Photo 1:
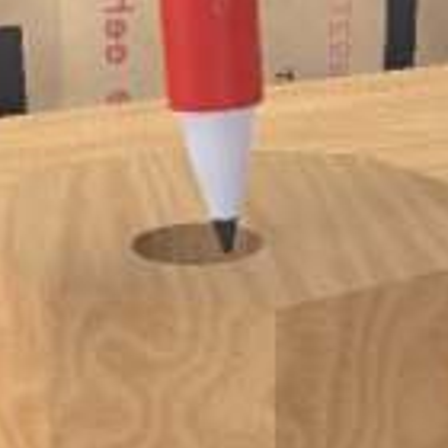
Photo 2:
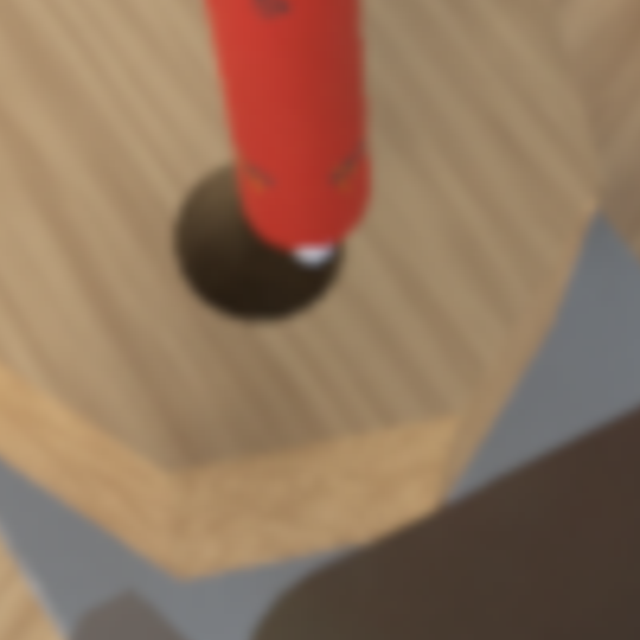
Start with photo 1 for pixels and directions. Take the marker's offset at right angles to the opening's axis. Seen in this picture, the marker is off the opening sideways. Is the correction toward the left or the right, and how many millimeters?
Toward the left, 4.0 mm
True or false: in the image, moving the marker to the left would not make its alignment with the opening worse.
True
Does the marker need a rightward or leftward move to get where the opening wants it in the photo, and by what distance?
Leftward, 4.0 mm
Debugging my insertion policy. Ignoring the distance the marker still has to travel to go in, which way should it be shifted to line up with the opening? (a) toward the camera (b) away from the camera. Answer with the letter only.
b
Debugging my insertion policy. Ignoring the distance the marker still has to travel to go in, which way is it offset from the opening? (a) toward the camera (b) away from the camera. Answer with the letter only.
a
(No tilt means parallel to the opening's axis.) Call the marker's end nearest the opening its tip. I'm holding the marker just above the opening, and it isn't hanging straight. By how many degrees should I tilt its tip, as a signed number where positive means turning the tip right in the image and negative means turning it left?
-3°
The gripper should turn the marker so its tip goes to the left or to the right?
So the tip goes to the left.
